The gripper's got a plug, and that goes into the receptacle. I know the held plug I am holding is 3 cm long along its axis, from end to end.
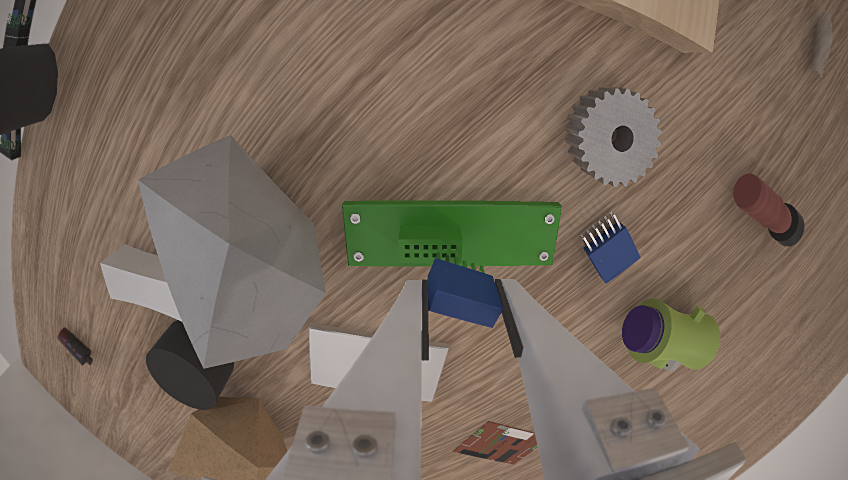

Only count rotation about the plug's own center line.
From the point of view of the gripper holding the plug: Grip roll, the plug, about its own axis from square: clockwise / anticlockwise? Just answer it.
Clockwise

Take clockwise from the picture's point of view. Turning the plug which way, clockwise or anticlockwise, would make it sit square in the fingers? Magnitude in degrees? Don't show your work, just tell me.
Anticlockwise, 20 deg

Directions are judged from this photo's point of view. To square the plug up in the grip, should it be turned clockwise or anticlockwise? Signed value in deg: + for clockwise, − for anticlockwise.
-20
